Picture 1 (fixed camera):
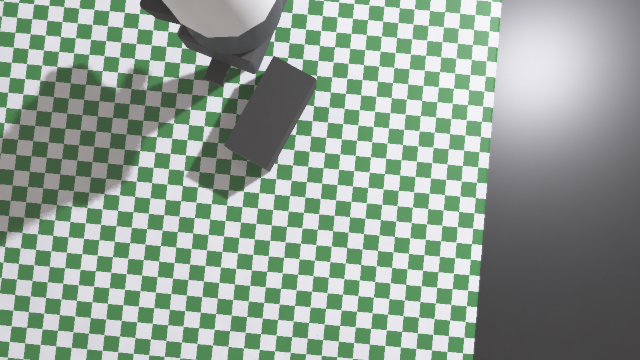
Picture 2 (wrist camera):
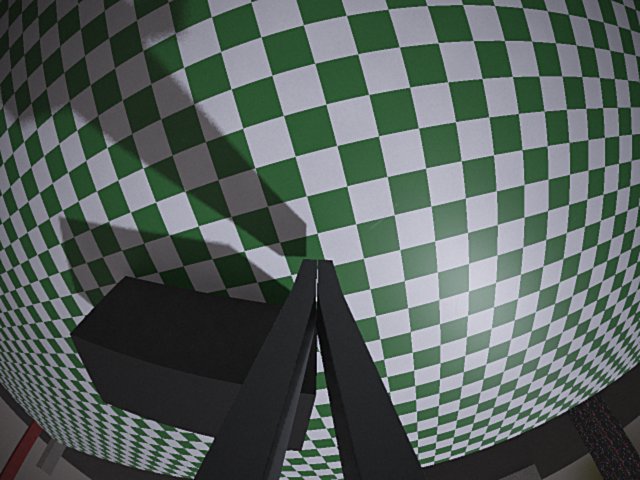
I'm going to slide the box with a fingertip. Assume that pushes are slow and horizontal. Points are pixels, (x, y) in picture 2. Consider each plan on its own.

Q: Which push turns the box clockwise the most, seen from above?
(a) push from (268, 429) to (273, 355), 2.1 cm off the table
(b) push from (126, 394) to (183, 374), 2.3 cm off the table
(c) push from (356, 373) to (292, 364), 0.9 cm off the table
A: (b)
